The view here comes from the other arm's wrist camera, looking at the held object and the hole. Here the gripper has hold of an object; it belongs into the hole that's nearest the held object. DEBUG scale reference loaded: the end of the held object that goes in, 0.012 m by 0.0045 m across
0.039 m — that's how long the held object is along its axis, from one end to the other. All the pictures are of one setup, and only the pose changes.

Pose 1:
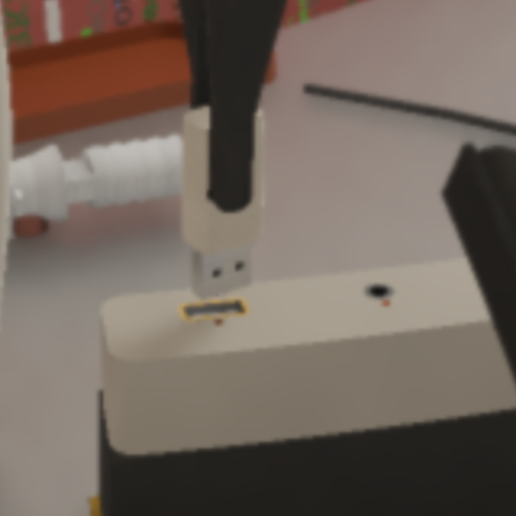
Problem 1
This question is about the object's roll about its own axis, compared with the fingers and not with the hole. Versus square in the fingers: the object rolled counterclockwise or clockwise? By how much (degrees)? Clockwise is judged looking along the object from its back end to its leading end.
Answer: counterclockwise, 21°
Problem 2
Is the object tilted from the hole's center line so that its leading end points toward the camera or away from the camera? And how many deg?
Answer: away, 1°
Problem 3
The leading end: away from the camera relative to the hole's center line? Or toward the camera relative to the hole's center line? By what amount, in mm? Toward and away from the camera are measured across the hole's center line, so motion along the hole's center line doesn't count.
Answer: toward, 0.4 mm
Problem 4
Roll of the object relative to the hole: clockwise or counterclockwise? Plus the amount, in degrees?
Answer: counterclockwise, 21°
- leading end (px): (221, 289)

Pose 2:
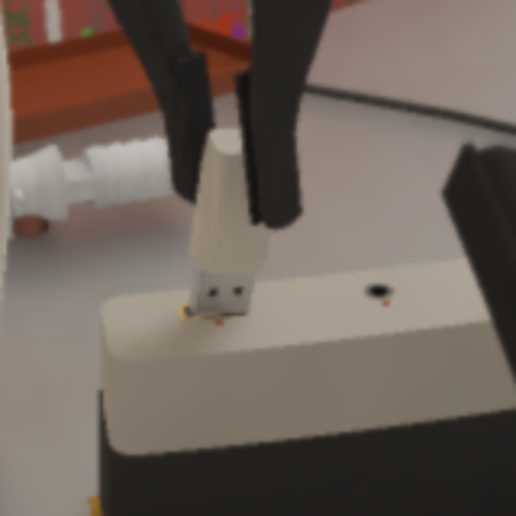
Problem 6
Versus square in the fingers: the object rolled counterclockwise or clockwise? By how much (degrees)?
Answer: clockwise, 27°
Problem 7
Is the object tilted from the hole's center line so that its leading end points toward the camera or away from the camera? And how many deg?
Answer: away, 4°
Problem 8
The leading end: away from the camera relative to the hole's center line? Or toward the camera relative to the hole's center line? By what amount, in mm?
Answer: toward, 1.1 mm
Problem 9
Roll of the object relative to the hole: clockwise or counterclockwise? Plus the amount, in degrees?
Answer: counterclockwise, 6°
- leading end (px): (218, 308)
